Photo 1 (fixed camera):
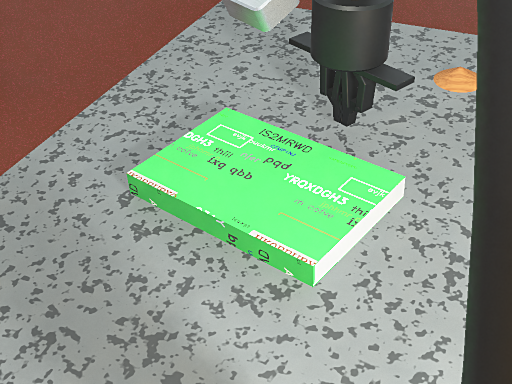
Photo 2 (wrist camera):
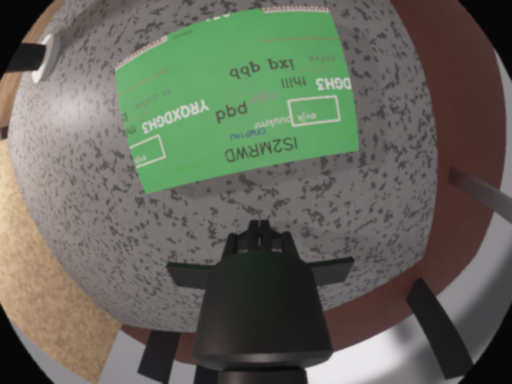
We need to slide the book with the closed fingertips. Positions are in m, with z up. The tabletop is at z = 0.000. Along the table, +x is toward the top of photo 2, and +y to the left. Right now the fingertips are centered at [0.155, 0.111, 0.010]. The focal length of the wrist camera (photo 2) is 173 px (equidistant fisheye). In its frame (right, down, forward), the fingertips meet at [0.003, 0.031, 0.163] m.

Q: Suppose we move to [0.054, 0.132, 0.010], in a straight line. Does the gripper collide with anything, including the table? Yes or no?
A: No

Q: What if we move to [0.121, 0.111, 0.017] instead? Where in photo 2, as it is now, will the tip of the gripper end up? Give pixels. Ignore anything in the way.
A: [259, 256]

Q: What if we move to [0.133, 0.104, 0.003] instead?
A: [266, 237]
